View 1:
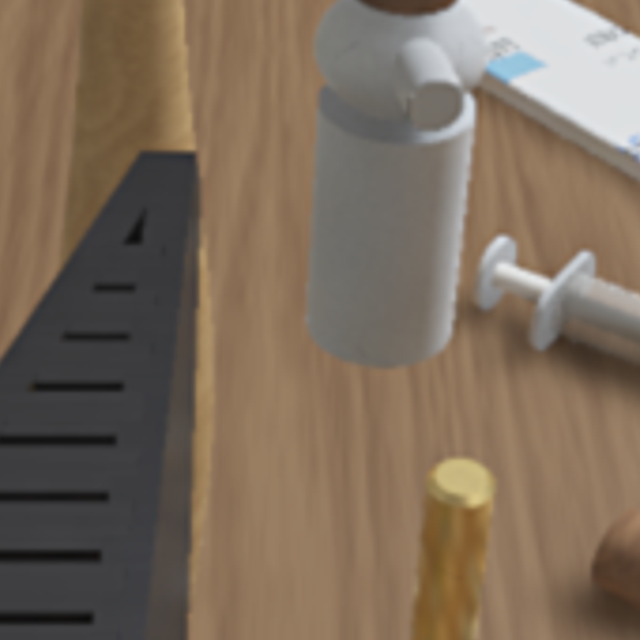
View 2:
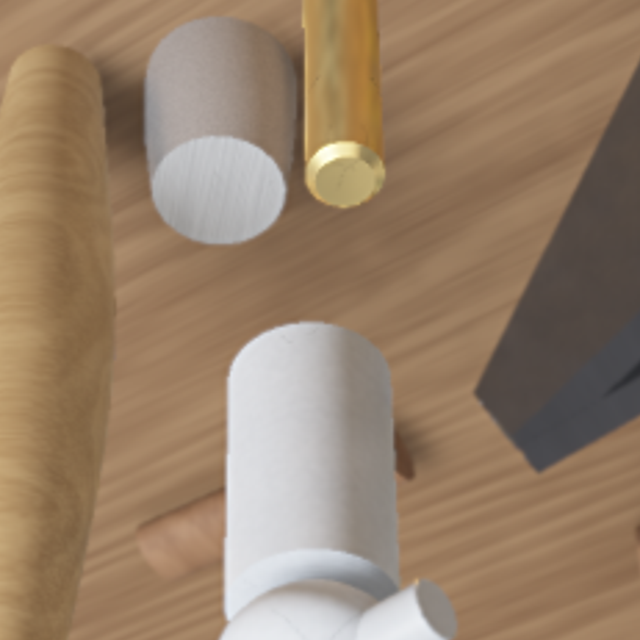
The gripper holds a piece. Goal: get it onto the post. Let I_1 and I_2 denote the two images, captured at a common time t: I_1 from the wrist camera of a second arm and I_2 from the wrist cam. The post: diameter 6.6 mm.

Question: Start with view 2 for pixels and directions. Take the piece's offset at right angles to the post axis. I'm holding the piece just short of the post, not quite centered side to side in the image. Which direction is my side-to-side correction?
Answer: Rightward.
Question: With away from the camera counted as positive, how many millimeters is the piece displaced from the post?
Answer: 11.6 mm
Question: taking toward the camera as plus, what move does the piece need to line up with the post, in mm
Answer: +11.6 mm
